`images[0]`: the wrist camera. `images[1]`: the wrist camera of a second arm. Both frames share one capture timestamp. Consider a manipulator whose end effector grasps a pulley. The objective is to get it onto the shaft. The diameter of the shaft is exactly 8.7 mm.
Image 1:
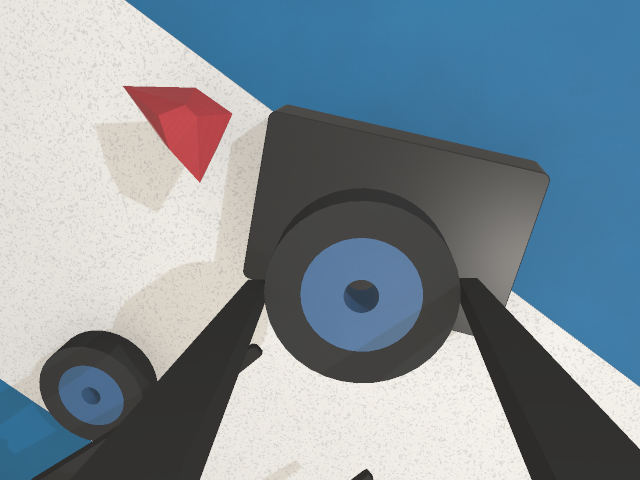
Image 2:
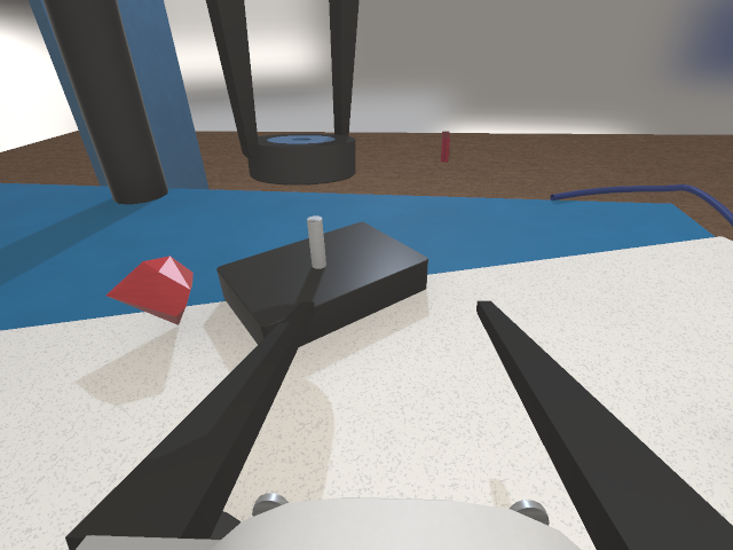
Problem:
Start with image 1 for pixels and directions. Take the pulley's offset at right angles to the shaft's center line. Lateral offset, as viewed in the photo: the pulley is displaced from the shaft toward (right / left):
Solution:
Left

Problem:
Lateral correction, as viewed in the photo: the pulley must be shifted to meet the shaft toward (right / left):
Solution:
Right

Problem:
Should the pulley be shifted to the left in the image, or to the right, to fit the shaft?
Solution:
It should be shifted to the right.

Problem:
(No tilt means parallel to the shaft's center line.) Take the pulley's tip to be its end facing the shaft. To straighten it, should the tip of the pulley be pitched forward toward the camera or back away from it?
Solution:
The tip should be pitched forward toward the camera.

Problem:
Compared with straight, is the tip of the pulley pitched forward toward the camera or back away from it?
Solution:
The tip is pitched back away from the camera.

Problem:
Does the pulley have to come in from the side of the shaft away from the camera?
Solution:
No

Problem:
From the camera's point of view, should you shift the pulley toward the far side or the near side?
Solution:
The far side

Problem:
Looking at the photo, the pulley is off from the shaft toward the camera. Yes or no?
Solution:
Yes

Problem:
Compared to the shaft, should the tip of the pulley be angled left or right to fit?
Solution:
Right.

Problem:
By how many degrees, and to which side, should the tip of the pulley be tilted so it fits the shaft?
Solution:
5° to the right

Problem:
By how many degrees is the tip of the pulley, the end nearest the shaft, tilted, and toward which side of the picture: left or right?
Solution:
5° to the left
